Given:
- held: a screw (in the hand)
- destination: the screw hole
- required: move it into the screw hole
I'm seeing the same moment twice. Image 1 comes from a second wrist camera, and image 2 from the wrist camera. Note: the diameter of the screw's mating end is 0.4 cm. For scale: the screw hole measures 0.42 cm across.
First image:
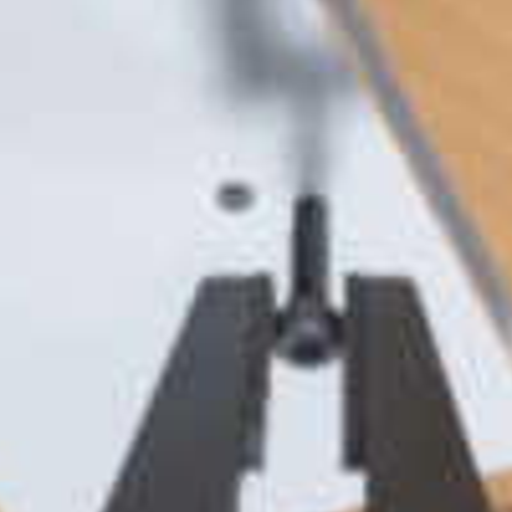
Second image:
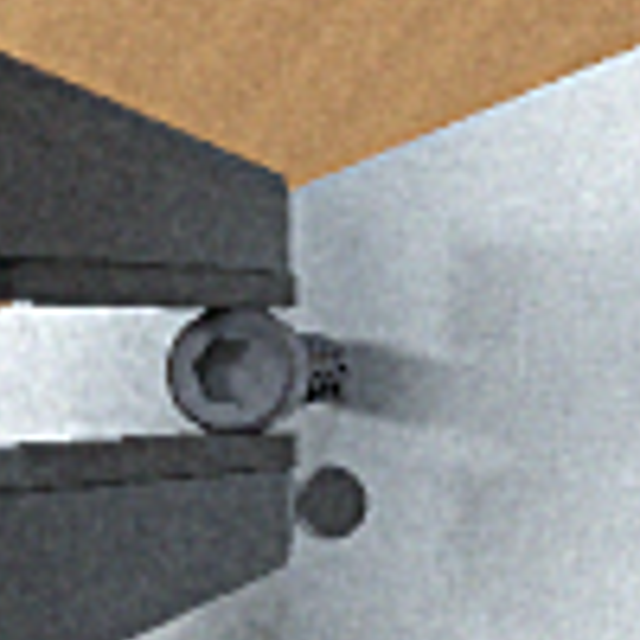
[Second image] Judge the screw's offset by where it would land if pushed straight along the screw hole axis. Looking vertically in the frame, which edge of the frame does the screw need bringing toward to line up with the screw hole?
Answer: The bottom edge

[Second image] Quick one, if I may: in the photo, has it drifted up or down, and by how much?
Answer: Up, 7.5 mm

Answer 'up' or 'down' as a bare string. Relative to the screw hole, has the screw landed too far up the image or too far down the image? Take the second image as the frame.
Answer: up
